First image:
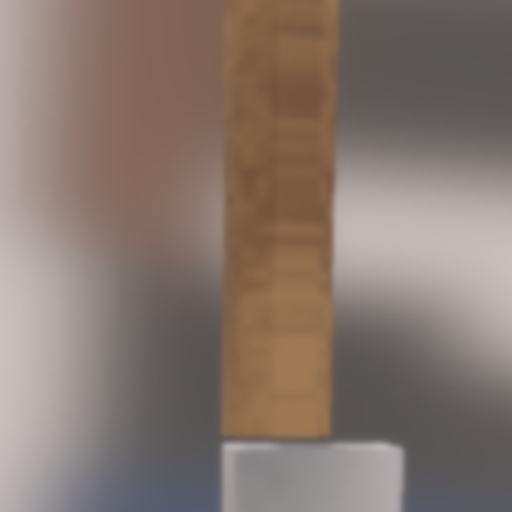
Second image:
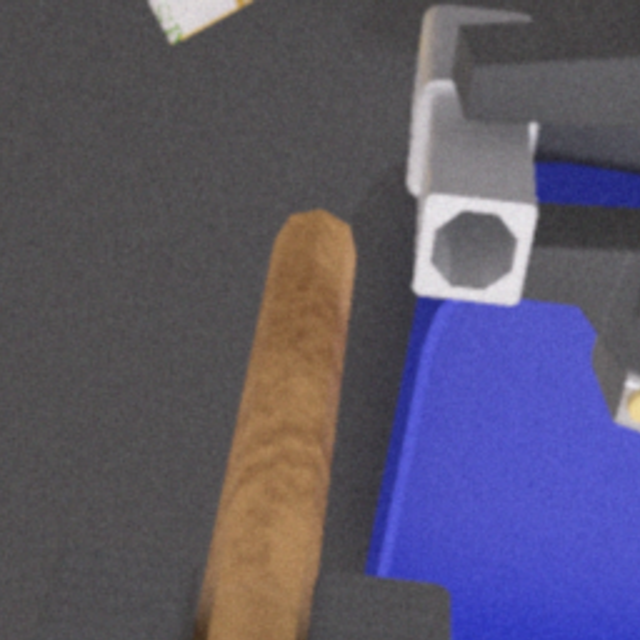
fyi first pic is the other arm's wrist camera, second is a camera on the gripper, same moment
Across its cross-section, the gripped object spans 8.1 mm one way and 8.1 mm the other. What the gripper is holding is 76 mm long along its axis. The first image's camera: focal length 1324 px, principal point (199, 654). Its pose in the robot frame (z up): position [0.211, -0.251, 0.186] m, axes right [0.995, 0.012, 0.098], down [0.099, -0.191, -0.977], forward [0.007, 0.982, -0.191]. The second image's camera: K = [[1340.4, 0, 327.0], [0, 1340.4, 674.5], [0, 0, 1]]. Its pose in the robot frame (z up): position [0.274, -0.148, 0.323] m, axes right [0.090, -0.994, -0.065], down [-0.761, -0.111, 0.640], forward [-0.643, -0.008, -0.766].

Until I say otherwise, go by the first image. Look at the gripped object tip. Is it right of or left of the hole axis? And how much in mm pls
2.4 mm left
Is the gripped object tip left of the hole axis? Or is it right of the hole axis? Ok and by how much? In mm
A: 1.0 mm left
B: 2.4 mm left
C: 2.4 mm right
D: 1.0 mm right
B
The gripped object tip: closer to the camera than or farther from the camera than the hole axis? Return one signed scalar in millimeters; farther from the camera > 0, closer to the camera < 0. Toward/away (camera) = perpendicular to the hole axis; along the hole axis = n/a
16.7
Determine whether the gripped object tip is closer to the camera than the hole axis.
No
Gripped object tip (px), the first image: (275, 437)
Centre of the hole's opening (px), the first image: (308, 446)
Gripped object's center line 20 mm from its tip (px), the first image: (278, 177)
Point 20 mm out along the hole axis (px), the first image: (313, 137)
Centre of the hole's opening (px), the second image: (473, 251)
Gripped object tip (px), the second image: (315, 246)
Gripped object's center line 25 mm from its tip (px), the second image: (294, 376)
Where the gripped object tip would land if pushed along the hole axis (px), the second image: (315, 246)
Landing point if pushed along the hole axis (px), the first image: (275, 438)
